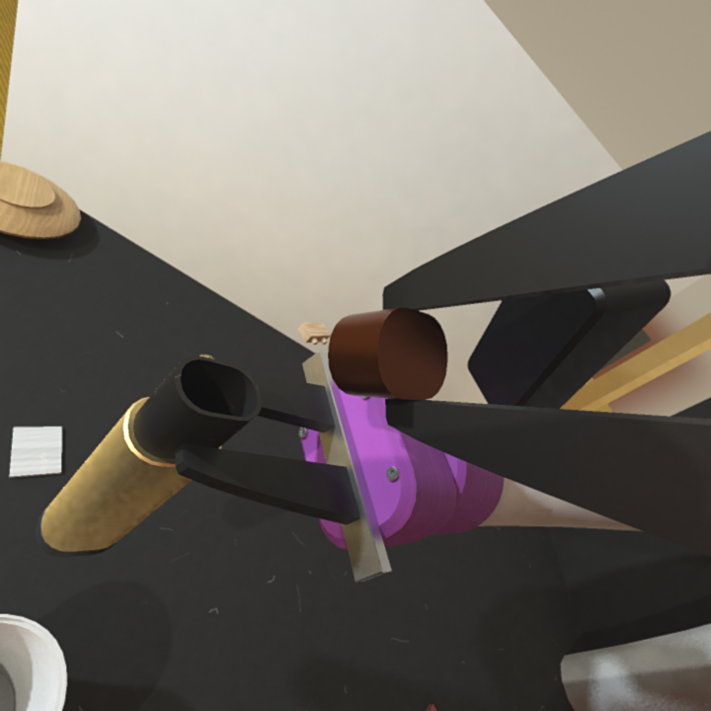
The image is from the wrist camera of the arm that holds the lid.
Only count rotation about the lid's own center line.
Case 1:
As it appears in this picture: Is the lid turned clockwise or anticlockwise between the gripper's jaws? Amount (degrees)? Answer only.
6° clockwise

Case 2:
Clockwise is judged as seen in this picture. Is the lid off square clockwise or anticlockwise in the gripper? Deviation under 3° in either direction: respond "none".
clockwise
